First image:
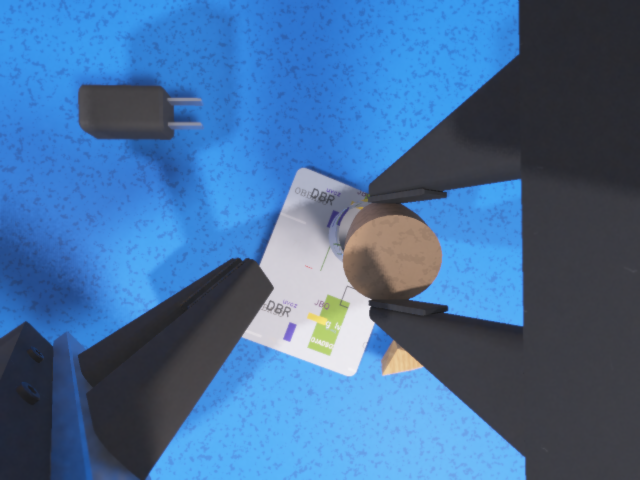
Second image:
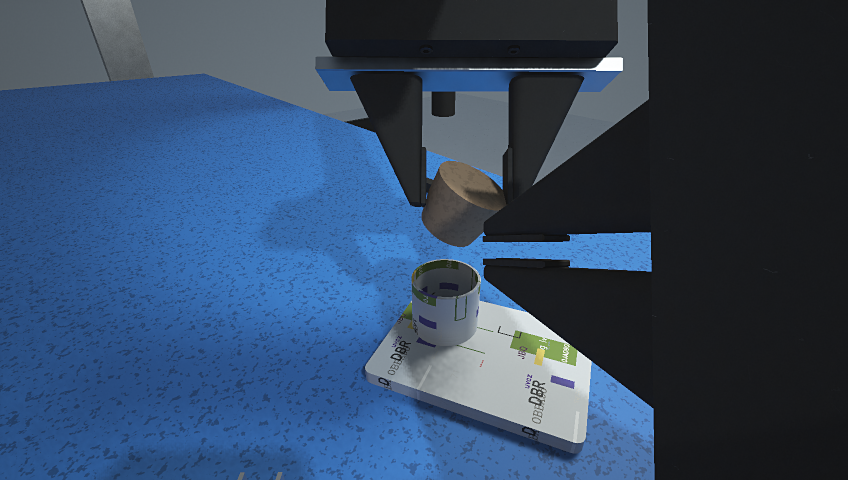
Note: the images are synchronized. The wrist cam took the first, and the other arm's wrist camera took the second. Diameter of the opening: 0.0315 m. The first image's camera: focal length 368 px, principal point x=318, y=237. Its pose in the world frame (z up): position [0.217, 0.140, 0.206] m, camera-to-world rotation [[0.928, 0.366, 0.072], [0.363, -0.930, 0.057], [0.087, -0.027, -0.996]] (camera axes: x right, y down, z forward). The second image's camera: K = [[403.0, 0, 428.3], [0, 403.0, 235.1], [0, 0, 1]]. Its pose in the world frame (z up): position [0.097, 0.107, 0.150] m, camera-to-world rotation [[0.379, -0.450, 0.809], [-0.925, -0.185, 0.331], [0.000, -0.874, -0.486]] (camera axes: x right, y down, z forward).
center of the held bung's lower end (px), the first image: x=383, y=232
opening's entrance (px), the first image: x=371, y=234
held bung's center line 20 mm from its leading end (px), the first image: x=390, y=255
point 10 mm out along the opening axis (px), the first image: x=376, y=233
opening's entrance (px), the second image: x=446, y=277
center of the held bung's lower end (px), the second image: x=447, y=226
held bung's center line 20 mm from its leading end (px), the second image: x=469, y=192
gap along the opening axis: 2.95 cm
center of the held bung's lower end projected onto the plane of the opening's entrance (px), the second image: x=446, y=279
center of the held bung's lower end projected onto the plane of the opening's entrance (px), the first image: x=367, y=234
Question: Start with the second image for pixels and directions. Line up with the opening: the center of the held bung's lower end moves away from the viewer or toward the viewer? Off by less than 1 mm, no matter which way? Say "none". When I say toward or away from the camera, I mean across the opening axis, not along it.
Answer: away
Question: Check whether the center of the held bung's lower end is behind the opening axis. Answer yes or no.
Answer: no
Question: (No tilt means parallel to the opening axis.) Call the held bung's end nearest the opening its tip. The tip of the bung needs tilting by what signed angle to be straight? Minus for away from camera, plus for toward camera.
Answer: +7°
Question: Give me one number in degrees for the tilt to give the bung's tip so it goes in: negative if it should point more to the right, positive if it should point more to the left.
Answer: -26°
